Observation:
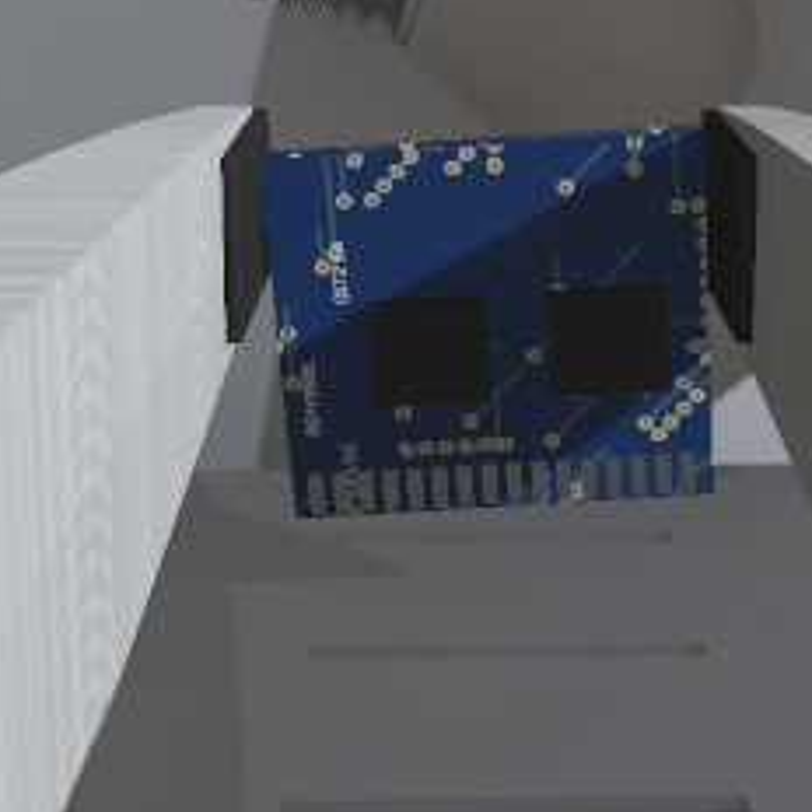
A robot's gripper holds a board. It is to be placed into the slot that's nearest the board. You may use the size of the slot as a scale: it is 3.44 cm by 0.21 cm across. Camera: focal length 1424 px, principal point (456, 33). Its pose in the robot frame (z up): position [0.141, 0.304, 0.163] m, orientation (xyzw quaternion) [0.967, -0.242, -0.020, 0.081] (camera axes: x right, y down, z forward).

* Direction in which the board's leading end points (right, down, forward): [0.07, 0.97, 0.23]

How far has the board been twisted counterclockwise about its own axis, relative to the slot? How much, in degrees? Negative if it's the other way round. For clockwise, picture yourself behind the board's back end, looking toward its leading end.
0
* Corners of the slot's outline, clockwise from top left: (307, 645), (701, 641), (705, 656), (304, 660)
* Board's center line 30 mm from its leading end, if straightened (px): (502, 144)

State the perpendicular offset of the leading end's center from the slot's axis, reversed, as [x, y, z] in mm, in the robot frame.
[0.1, -0.1, -4.6]

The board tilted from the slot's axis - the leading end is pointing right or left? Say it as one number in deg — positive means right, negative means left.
3

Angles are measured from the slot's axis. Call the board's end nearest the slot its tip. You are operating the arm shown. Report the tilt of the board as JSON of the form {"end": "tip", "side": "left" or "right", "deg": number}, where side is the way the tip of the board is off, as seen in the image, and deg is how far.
{"end": "tip", "side": "right", "deg": 3}
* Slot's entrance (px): (504, 651)

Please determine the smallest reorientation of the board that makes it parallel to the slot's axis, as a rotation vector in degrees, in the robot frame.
[-3, 2, -3]
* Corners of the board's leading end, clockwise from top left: (298, 509), (710, 484), (713, 494), (295, 520)

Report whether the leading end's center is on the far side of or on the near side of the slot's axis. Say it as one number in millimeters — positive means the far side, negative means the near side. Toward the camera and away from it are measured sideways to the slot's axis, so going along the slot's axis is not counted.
-4.6
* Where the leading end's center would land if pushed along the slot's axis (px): (505, 683)
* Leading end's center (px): (504, 502)

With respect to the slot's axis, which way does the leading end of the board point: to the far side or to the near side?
Far side

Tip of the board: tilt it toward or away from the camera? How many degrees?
Toward, 4°
